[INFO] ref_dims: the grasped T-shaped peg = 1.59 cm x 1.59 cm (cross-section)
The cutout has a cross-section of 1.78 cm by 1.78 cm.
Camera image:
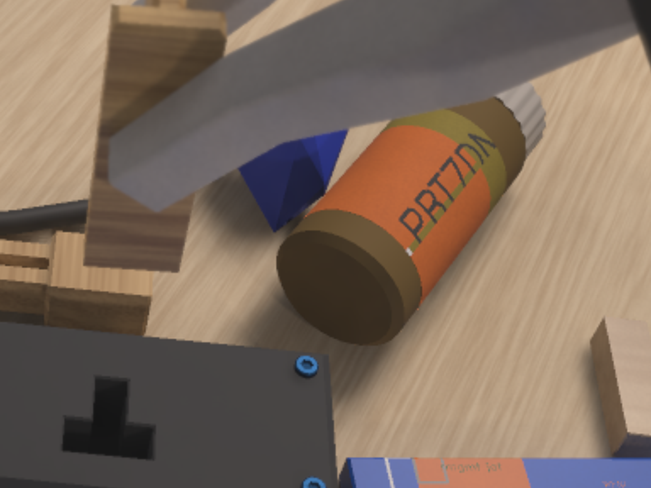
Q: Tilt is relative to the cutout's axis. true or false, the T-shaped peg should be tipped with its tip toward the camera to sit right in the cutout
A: true
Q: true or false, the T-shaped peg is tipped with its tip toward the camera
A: false
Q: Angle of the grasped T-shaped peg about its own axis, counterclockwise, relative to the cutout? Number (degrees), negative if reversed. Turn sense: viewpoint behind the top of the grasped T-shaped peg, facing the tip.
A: 2
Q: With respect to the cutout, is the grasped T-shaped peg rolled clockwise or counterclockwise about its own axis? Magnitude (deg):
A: Counterclockwise, 2°
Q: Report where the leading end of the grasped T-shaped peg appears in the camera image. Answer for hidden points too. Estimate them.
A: [130, 235]
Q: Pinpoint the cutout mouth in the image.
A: [109, 415]
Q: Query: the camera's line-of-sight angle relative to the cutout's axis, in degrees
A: 33°
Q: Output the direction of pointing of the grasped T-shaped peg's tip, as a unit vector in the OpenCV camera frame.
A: [-0.06, 0.66, 0.75]
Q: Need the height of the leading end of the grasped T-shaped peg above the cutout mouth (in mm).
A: 55.8 mm
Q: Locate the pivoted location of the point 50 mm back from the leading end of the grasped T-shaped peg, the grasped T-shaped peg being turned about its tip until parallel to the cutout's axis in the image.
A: [165, 11]
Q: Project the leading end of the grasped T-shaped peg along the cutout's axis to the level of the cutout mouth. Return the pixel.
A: [103, 415]
